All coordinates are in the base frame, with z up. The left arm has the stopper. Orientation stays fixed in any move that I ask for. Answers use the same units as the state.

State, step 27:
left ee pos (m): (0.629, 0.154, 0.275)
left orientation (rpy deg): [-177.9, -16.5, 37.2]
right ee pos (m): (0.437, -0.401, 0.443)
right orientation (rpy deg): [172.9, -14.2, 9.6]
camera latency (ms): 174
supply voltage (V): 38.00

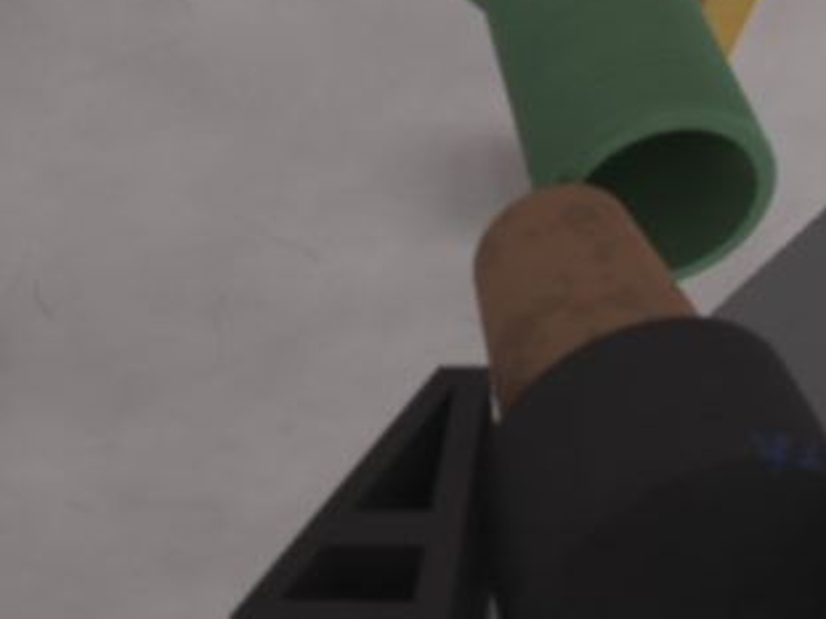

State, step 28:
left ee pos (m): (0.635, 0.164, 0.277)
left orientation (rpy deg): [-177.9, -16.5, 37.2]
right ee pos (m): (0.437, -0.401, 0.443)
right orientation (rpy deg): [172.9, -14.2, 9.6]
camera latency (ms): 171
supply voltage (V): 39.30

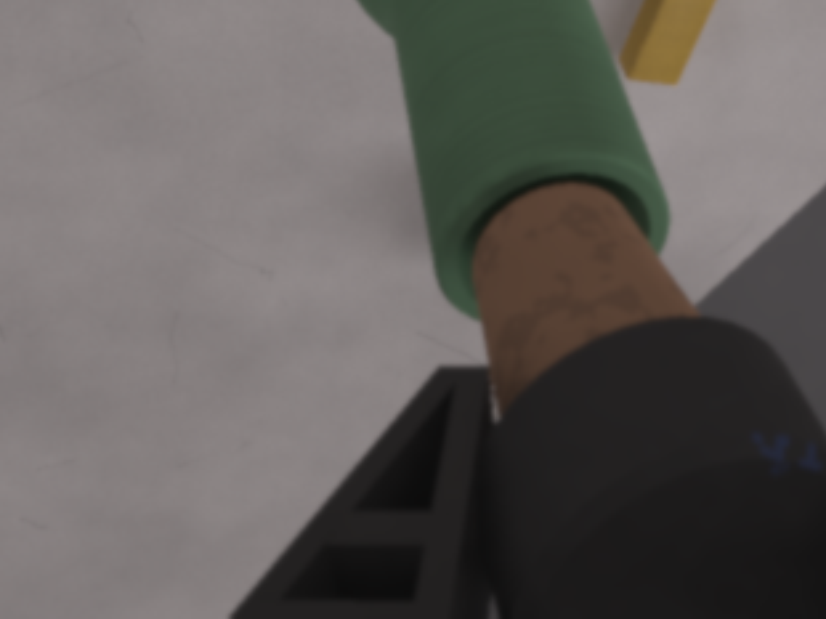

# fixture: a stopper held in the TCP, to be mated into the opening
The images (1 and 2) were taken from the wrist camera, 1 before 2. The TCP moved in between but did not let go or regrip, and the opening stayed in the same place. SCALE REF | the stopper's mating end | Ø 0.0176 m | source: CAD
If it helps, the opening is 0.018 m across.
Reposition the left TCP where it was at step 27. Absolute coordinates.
(0.629, 0.154, 0.275)
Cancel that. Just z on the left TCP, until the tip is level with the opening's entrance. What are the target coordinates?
(0.635, 0.164, 0.273)
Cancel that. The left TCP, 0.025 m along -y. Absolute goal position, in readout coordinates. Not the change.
(0.635, 0.139, 0.277)
